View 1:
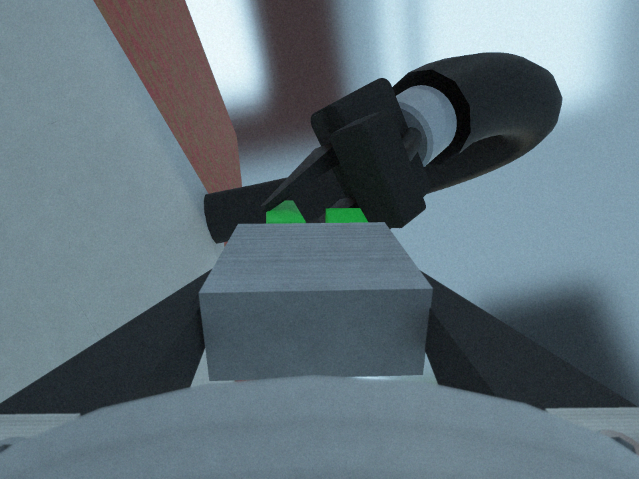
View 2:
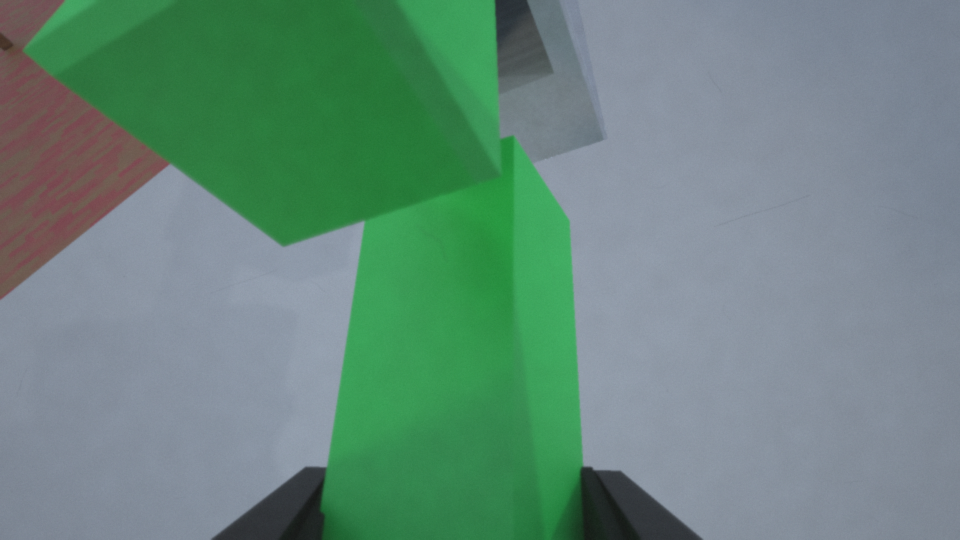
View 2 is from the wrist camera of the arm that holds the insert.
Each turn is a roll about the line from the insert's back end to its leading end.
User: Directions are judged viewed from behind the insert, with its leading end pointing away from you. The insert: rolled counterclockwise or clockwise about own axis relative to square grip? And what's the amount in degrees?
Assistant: counterclockwise, 28.9°
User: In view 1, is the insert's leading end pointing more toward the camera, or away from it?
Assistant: toward
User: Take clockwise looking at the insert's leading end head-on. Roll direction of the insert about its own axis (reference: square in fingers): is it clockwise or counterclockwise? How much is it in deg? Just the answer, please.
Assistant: clockwise, 28.9°
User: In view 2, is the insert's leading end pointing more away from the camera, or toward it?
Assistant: away
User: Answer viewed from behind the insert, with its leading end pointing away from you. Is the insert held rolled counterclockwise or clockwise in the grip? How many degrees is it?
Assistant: counterclockwise, 28.9°
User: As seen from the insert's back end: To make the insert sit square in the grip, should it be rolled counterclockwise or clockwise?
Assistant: clockwise
